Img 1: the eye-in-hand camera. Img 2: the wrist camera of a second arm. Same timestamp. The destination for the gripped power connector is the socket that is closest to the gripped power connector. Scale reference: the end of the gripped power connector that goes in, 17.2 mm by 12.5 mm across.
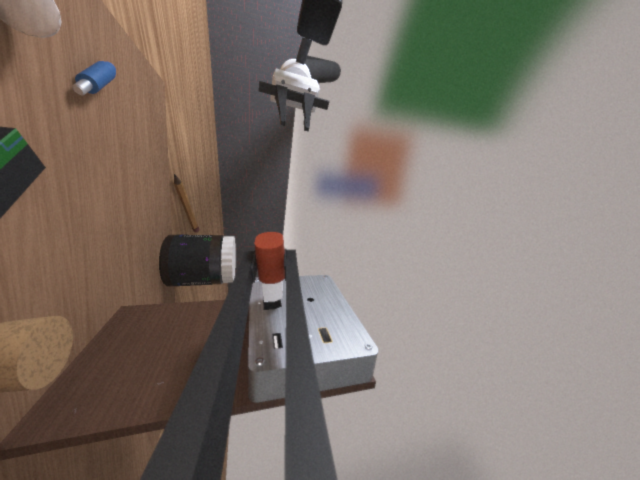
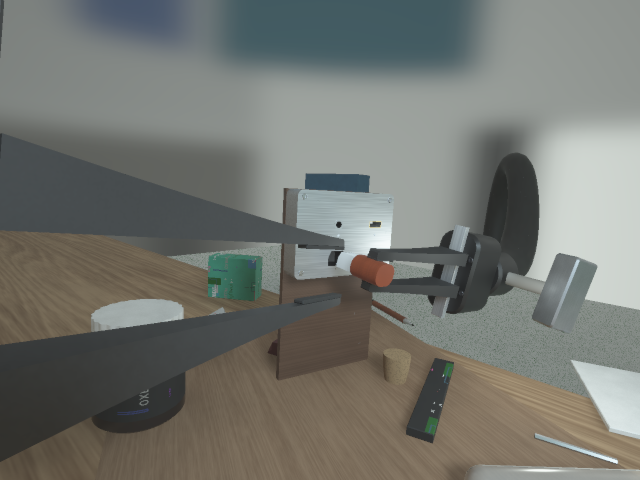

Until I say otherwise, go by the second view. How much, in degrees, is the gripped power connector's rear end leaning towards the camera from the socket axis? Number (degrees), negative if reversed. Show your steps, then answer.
If it were straight, the gripped power connector would be seen about 37° from end-on
It's seen about 48° from end-on
Its rear end leans 48 - 37 = 11° further from the camera, so its tip points nearer to the camera
Final answer: -11
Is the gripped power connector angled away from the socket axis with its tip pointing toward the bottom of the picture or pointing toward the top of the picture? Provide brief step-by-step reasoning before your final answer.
Tip at (344, 259)
30 mm back along its center line: (371, 270)
If it were straight, that would be at (367, 266)
The difference has a component of 2.0 px toward the bottom of the picture
At about 1.3 px/mm, that's 2.0 / 1.3 = 1.5 mm
Its rear end leans asin(1.5 / 30) = 3° that way, so its tip points toward the top of the picture
Final answer: Up
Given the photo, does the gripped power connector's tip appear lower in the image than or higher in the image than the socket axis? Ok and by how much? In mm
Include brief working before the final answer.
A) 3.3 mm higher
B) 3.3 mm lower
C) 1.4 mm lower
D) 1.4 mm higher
Tip at (344, 259), socket at (336, 258)
Gap along the axis ≈ 9.0 mm
Pushed straight in, it lands at (338, 257)
Its miss has a component of 1.6 px toward the top of the picture
Scale that way ≈ 1.17 px/mm
Offset = 1.6 / 1.17 = 1.4 mm
Final answer: D
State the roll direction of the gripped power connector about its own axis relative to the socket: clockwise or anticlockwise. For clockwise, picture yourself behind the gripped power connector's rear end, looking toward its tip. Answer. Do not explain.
Clockwise
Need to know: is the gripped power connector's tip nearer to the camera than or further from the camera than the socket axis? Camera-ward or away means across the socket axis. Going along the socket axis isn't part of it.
Further
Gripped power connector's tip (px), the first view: (273, 293)
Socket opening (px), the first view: (272, 302)
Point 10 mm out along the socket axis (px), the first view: (272, 290)
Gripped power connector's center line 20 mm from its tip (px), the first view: (272, 270)
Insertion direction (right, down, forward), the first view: [-0.09, 0.95, 0.30]
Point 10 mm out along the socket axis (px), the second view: (343, 260)
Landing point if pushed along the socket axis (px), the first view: (273, 303)
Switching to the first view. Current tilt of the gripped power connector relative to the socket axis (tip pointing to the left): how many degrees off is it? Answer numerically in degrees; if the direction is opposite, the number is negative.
-5
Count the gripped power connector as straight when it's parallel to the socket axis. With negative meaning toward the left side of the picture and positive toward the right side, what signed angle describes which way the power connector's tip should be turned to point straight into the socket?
-5°
